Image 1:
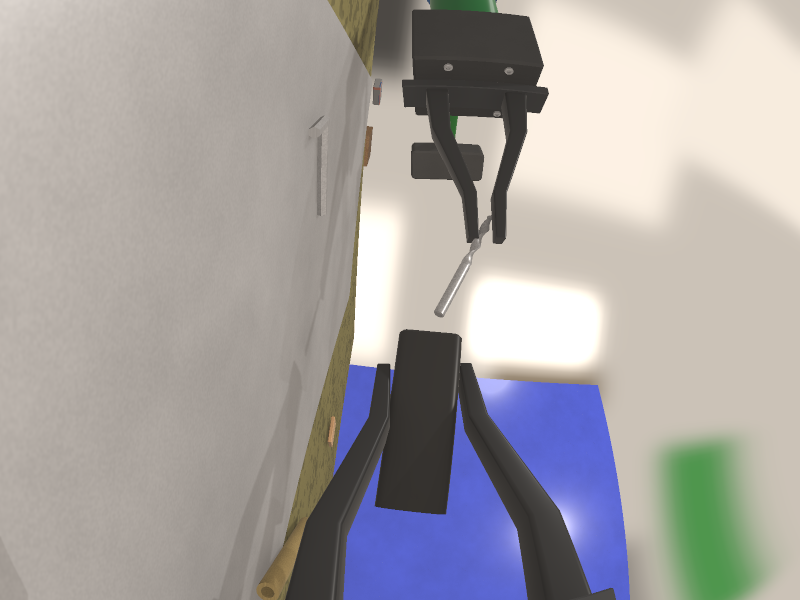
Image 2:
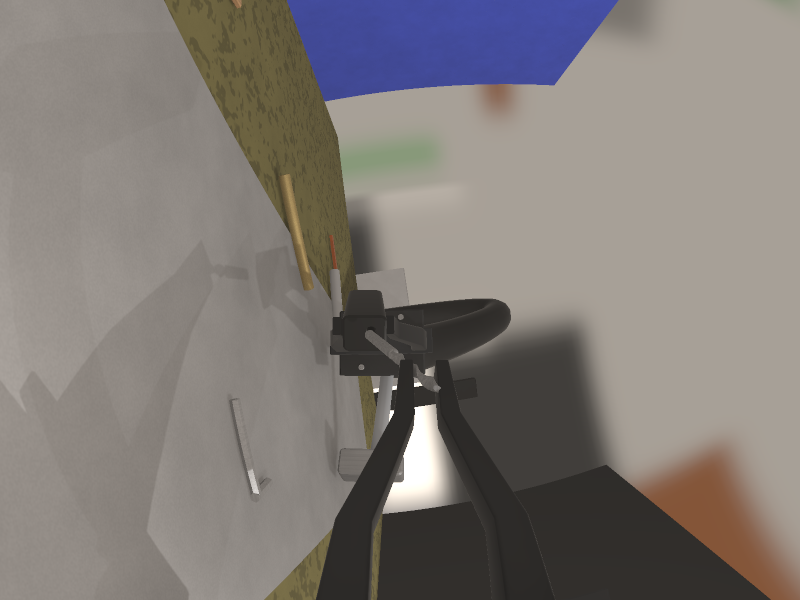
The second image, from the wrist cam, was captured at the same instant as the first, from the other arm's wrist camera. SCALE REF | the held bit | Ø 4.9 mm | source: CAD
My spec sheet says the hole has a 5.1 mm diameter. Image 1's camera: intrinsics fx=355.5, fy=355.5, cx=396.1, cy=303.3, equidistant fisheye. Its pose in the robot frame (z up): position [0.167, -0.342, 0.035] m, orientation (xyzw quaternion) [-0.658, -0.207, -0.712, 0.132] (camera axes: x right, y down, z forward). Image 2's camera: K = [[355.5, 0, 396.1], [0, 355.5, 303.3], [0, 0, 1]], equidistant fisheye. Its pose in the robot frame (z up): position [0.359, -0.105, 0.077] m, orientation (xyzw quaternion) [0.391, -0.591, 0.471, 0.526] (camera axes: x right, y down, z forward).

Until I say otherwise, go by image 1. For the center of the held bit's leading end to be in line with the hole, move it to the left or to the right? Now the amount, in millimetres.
Right, 1.3 mm
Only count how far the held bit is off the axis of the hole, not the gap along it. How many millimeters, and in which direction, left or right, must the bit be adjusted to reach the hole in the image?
1.3 mm, right
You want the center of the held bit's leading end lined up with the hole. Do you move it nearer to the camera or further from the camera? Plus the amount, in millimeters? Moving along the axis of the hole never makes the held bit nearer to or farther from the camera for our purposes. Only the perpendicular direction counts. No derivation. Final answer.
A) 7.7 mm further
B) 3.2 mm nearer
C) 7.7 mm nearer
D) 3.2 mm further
B
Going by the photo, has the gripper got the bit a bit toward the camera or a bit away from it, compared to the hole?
A bit away from the camera, 3.2 mm.
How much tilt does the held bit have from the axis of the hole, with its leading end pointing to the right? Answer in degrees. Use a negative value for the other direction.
-22
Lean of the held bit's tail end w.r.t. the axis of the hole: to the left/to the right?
Right
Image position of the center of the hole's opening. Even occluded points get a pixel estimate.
(438, 343)
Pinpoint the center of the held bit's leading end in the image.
(438, 314)
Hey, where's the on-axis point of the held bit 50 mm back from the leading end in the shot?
(481, 235)
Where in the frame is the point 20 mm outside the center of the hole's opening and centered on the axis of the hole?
(442, 300)
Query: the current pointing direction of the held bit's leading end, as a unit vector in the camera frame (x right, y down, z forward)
[-0.49, 0.78, -0.40]
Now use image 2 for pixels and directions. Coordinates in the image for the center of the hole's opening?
(371, 331)
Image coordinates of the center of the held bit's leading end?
(368, 334)
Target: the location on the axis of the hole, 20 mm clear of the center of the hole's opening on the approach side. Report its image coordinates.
(371, 344)
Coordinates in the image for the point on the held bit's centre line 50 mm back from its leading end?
(417, 373)
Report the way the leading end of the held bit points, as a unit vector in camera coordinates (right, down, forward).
[-0.44, -0.23, 0.87]
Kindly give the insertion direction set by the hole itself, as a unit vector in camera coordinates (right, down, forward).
[-0.08, -0.24, 0.97]
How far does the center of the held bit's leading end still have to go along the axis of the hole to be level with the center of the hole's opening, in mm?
14.4 mm
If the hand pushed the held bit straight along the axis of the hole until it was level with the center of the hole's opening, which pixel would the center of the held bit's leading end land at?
(368, 325)
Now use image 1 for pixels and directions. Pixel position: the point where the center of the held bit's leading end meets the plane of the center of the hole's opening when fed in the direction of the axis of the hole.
(435, 345)
